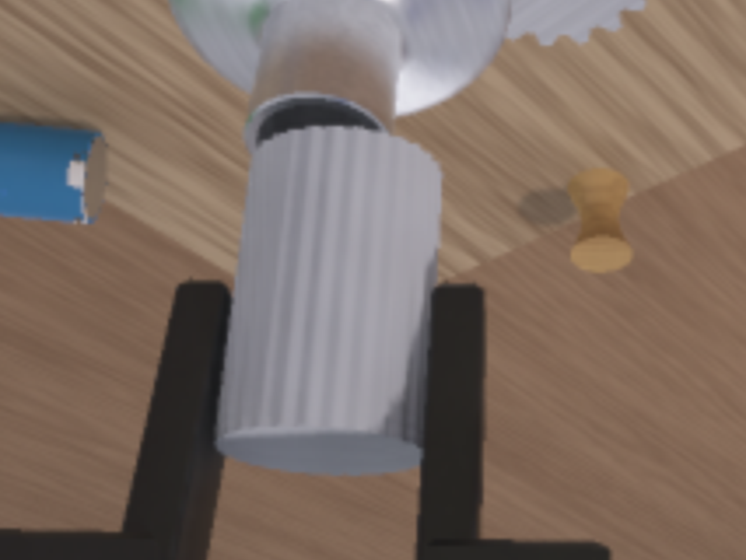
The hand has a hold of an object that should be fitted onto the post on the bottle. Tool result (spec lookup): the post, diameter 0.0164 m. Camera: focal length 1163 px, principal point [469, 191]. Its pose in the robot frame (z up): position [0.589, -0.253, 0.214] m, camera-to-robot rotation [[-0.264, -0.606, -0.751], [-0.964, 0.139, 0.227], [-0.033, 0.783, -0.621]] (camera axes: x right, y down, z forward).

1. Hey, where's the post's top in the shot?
[317, 145]

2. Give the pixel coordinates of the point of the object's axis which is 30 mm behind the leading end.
[322, 446]

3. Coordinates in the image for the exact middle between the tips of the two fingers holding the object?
[337, 304]

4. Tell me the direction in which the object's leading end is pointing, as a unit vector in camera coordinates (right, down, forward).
[0.03, -0.90, 0.43]

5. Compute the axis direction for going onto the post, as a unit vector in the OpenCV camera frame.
[0.03, -0.78, 0.62]

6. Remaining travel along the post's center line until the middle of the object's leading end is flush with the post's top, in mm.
3 mm

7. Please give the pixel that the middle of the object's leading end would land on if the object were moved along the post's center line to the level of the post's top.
[350, 147]

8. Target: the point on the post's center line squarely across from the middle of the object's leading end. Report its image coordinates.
[313, 169]

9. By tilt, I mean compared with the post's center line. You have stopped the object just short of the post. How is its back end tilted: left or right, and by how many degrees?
Right, 2°

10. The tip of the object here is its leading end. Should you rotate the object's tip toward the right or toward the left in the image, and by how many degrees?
Toward the right, 2°

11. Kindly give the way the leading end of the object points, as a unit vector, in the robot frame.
[0.21, -0.06, -0.98]

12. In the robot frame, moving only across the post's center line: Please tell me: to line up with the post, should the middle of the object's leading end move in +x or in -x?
+x

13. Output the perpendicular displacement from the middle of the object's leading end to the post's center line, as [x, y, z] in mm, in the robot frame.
[1.2, 3.4, 0.0]

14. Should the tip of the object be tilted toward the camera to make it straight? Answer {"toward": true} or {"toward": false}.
{"toward": false}

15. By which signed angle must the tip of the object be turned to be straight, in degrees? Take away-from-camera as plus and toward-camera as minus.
+12°
